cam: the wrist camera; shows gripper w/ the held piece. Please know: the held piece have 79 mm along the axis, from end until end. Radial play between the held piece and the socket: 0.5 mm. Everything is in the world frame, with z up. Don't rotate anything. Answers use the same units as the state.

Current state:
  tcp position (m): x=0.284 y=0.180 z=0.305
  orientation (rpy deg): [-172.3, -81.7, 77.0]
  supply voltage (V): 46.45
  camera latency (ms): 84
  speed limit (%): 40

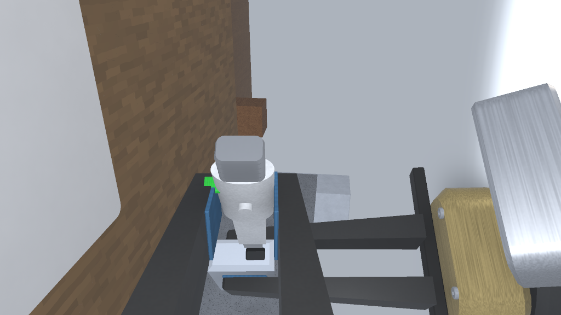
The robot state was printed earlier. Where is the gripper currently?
x=0.284 y=0.180 z=0.305

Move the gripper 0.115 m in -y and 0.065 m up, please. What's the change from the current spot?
x=0.000 y=-0.115 z=0.065
